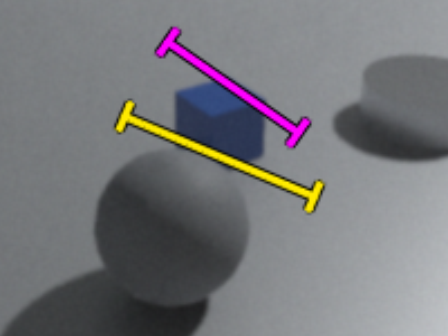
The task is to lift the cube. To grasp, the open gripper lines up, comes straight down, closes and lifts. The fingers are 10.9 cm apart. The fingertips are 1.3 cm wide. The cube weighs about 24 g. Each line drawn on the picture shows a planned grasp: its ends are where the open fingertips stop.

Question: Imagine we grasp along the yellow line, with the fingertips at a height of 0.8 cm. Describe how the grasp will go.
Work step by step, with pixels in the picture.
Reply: Open fingertips: [124, 116] and [314, 196]
Way in: clear.
The fingers overlap it by 2.1 cm from their tips.
Width at the pads: 2.9 cm
Once gripped, the pads press on it head-on.
Weight: about 24 g
Center of mass: [219, 124], 1.3 cm horizontally from the middle of where it's gripped
The pads can hold that.
Answer: It's held firmly, and lifts cleanly.
